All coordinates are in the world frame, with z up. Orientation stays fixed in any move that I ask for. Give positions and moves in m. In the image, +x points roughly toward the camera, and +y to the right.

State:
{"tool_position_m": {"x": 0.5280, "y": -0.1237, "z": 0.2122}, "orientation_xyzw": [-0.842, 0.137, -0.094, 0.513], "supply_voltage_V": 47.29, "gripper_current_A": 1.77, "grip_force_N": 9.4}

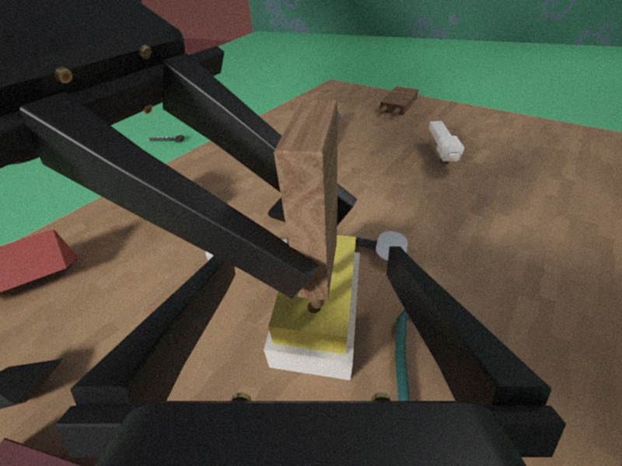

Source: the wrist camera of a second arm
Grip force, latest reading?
9.4 N

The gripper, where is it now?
{"x": 0.5280, "y": -0.1237, "z": 0.2122}

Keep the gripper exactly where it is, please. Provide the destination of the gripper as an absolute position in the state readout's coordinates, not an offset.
{"x": 0.5280, "y": -0.1237, "z": 0.2122}
